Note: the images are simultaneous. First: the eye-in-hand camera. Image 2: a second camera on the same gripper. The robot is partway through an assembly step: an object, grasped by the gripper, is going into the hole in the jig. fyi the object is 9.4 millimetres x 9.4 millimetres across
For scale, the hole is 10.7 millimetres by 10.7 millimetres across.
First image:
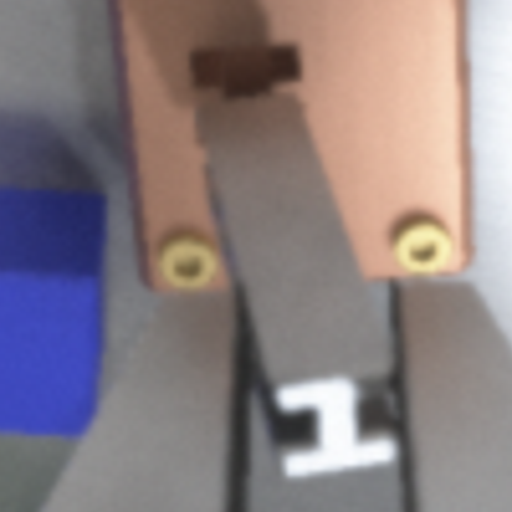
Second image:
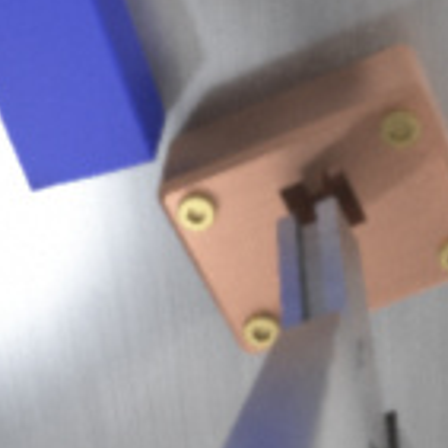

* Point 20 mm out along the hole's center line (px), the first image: (248, 199)
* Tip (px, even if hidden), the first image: (249, 137)
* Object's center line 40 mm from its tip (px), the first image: (324, 382)
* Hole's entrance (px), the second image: (322, 206)
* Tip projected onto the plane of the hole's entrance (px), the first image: (248, 105)
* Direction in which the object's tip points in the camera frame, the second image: [-0.07, -0.45, 0.89]
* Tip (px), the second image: (317, 229)
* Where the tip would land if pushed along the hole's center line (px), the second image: (316, 208)
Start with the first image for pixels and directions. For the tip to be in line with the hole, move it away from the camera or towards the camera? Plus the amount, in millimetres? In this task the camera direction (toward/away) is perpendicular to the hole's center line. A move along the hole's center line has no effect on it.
Towards, 1.0 mm
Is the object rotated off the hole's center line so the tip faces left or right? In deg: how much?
Left, 7.9°
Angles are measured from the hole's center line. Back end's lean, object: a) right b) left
a
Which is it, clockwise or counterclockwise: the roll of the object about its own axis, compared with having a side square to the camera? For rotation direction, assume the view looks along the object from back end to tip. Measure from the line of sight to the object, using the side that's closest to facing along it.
Clockwise
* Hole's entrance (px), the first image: (248, 95)
